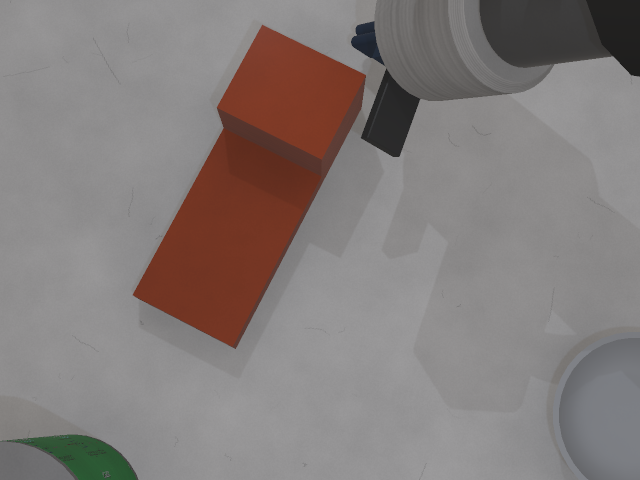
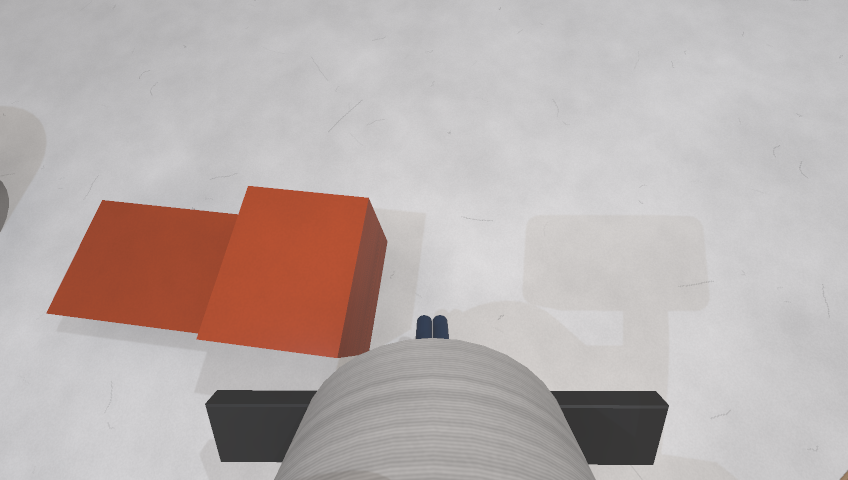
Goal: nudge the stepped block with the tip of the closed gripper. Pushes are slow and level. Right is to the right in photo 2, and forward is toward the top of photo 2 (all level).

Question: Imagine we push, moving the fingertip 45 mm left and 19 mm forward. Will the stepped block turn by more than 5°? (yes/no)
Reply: no

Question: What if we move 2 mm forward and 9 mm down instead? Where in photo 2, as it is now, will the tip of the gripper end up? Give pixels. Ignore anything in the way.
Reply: (432, 327)

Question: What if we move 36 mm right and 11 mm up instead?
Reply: (524, 331)
